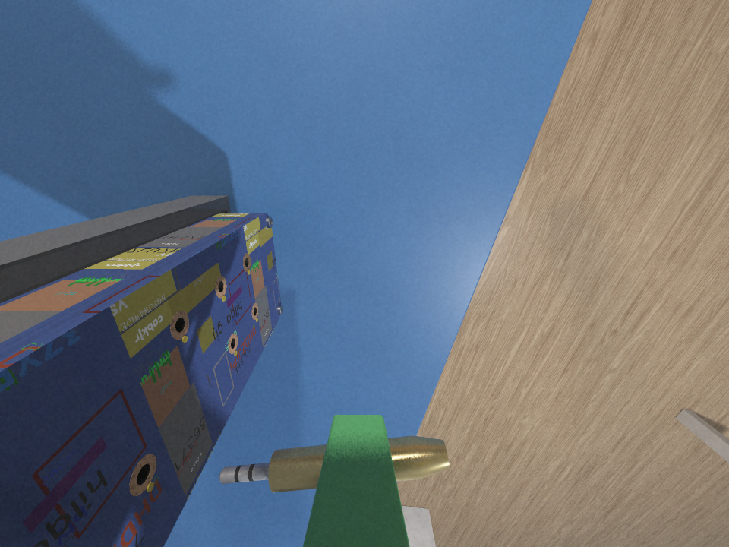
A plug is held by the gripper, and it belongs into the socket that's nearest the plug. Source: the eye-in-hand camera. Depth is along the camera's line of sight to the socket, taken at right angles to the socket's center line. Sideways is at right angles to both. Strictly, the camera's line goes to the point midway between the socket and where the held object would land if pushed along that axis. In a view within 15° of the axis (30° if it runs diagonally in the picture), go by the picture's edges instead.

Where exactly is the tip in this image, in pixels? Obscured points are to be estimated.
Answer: [222, 475]
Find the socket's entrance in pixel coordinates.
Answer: [143, 474]
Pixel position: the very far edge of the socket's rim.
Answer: [148, 474]
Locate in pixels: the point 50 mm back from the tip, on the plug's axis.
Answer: [422, 455]
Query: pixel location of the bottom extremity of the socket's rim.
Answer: [139, 485]
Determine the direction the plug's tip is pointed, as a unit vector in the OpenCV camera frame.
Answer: [-0.99, 0.15, 0.08]
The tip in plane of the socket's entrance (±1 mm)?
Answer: No
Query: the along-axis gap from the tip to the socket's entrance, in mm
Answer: 18.0 mm
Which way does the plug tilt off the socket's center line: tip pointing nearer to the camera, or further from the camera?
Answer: Further
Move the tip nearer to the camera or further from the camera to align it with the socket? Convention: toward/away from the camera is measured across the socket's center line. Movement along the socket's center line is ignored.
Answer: Nearer
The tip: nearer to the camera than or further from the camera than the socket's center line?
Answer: Further
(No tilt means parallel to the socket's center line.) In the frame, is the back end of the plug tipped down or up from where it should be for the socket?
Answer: up
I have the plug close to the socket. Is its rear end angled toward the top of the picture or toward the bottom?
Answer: Top
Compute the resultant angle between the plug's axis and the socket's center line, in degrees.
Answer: 10°
